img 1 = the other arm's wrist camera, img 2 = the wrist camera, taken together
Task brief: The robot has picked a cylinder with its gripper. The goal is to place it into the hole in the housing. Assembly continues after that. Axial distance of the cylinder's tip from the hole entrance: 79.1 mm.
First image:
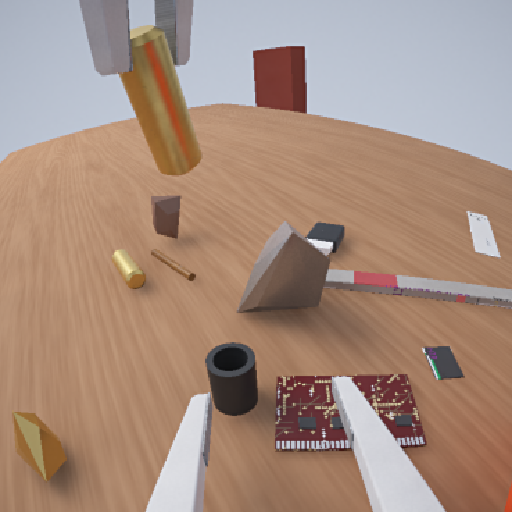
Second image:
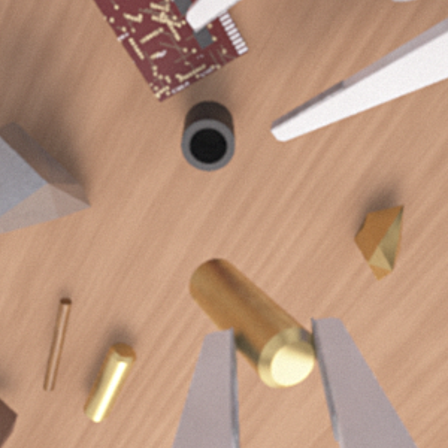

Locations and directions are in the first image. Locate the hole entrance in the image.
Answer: [230, 358]

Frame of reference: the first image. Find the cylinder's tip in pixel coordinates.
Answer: [181, 165]

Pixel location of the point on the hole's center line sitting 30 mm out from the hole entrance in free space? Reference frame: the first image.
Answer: [222, 298]

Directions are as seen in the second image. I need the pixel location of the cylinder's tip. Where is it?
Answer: [211, 280]

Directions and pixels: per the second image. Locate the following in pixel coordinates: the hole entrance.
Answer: [208, 146]

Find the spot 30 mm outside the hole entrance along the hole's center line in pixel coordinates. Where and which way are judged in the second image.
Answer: [207, 178]

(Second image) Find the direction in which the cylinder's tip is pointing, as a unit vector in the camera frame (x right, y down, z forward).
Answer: [-0.43, -0.32, 0.84]

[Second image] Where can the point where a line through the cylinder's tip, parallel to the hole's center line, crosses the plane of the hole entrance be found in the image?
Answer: [213, 167]

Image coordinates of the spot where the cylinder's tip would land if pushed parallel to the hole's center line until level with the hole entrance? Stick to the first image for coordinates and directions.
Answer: [211, 354]

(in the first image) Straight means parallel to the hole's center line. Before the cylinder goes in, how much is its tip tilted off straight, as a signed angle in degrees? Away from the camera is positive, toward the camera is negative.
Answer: +23°

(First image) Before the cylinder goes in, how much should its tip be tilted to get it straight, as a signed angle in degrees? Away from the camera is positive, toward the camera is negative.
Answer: -23°

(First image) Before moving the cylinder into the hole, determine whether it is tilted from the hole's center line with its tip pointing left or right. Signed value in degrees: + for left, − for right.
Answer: -9

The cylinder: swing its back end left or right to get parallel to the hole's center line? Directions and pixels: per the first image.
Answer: Right

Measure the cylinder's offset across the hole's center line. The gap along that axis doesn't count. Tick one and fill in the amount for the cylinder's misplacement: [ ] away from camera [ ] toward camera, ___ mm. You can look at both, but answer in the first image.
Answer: Away from camera, 4.8 mm

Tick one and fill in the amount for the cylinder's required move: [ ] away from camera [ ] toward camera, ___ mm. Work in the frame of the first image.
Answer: Toward camera, 4.8 mm

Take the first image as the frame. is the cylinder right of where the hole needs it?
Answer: no

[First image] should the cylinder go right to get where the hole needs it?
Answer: yes
